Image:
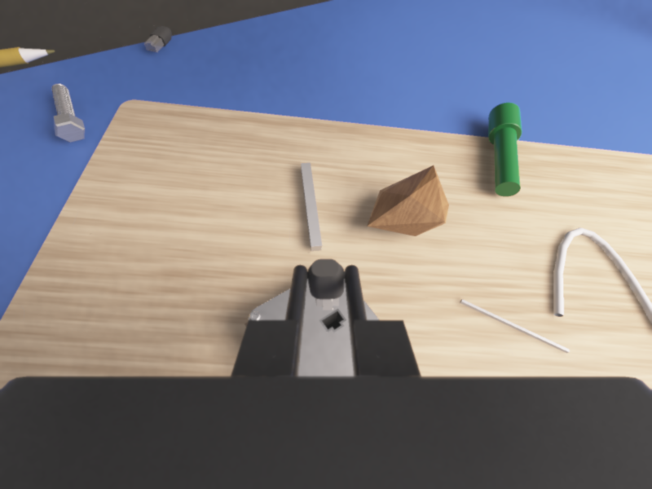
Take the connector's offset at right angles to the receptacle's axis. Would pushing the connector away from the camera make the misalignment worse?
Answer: No
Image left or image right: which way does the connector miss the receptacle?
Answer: Image left
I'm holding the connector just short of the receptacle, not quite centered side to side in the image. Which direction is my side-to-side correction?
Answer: Rightward.
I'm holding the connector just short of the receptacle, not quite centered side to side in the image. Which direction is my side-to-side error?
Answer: Leftward.
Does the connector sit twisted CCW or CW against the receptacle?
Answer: It sits twisted 33° CW.
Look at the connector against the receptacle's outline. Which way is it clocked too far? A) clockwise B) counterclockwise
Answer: A
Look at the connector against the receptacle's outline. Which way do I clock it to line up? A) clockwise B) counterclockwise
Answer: B
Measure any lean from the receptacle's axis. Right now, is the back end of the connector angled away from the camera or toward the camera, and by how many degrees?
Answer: Toward the camera, 2 degrees
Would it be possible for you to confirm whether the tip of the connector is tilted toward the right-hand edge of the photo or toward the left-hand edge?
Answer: It is tilted toward the right-hand edge.
